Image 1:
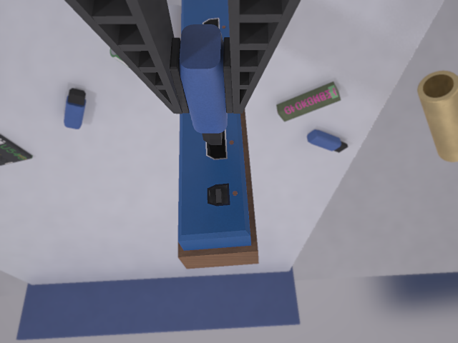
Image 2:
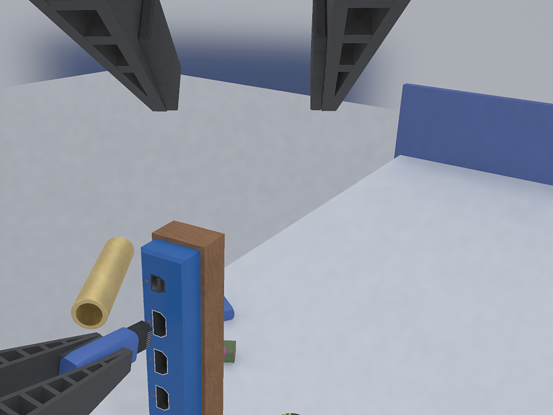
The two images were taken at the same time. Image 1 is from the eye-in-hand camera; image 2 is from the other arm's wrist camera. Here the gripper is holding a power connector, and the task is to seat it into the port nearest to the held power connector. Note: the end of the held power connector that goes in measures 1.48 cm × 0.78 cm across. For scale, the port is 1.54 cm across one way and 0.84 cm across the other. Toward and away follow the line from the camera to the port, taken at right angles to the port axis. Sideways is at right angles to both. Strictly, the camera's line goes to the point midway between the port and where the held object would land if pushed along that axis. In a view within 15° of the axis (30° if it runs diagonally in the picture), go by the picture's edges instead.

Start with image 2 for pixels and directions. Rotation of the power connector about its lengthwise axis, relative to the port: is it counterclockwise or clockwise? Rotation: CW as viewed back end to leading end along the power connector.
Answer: clockwise

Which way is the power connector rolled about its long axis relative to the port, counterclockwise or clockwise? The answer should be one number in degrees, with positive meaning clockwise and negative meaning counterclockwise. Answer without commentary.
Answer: 4.3

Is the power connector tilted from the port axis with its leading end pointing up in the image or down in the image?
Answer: down

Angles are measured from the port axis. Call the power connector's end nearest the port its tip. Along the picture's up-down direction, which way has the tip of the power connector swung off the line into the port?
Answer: Downward
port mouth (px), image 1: (216, 144)
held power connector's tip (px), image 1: (213, 129)
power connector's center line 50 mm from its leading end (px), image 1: (201, 52)
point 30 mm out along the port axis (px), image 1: (207, 101)
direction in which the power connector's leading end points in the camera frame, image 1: [0.03, 0.34, 0.94]
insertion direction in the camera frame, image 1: [0.09, 0.48, 0.87]
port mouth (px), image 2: (159, 324)
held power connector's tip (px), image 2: (146, 335)
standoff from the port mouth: 11 mm
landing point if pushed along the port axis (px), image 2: (159, 324)
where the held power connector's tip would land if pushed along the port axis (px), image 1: (216, 144)
